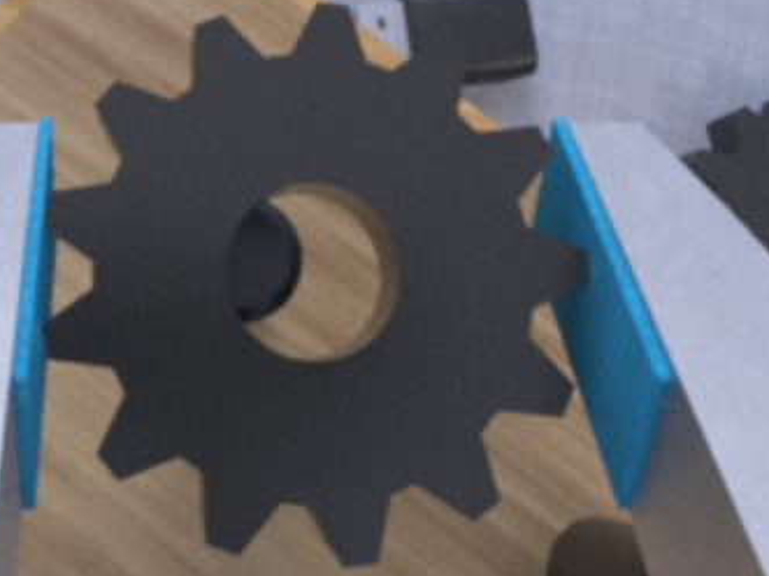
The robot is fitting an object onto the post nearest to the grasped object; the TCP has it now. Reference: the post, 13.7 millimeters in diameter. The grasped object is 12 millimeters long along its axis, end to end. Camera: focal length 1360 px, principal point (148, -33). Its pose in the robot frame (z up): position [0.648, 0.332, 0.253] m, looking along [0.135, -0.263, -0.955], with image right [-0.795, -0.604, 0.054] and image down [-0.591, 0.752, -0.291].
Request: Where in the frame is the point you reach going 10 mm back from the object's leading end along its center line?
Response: (311, 271)
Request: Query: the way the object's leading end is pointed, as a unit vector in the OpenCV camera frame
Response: [0.00, 0.26, 0.97]
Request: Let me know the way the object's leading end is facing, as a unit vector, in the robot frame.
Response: [-0.02, -0.06, -1.00]
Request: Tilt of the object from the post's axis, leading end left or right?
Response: right
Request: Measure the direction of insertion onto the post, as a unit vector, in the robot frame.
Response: [0.00, 0.00, -1.00]
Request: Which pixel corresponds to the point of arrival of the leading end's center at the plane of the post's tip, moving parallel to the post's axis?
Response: (294, 277)
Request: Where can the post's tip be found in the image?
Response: (241, 256)
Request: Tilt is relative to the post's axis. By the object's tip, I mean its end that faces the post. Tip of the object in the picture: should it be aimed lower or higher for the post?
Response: lower
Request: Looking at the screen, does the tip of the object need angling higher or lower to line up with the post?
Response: Lower
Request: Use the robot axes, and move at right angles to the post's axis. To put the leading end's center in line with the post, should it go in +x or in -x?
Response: +x
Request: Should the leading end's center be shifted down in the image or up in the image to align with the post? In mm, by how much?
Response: up, 2.2 mm
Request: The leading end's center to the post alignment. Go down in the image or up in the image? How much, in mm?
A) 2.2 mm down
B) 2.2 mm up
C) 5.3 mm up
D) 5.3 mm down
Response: B
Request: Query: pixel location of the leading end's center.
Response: (299, 275)
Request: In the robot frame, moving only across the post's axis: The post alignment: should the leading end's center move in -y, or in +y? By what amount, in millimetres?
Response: +y, 1.6 mm
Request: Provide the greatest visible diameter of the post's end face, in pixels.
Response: 102 px
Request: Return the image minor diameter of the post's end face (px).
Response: 98 px
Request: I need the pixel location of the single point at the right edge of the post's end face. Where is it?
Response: (290, 256)
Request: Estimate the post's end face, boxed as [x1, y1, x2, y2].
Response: [191, 206, 290, 307]
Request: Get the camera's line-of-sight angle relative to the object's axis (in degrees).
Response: 6.5 degrees
